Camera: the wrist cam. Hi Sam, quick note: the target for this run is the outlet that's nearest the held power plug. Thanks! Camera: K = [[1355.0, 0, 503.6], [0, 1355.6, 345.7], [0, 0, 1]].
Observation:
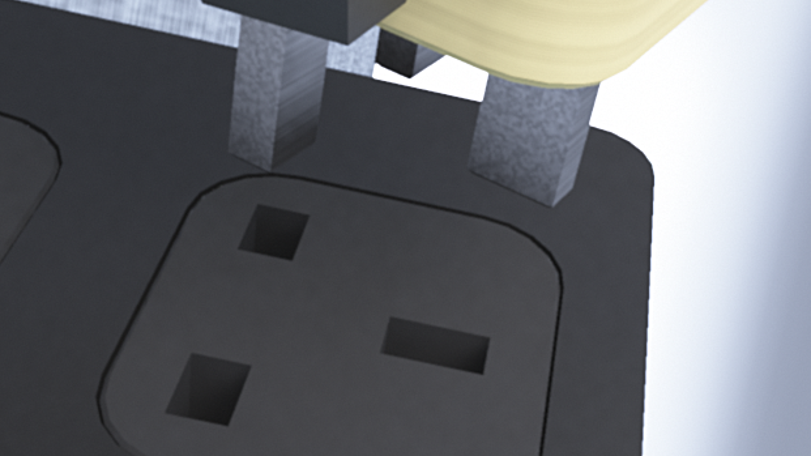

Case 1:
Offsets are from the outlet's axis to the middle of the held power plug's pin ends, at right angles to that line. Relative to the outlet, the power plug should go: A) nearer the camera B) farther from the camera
A
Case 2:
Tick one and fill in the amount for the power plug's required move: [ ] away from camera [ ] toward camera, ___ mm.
Toward camera, 7.2 mm
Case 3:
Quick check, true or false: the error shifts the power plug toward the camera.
False
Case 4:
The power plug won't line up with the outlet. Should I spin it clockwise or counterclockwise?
Spin it 21.3° counterclockwise.
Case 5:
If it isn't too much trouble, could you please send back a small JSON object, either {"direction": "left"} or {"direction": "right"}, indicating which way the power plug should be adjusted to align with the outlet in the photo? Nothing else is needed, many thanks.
{"direction": "left"}
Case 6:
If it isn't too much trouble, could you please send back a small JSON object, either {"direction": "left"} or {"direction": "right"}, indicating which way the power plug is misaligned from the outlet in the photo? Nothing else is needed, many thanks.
{"direction": "right"}
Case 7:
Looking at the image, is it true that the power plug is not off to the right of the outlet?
No
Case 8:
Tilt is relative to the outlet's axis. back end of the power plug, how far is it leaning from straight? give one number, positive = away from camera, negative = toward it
+3.0°
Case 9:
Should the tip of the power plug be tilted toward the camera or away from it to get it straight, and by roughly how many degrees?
Away from the camera, 3.0°
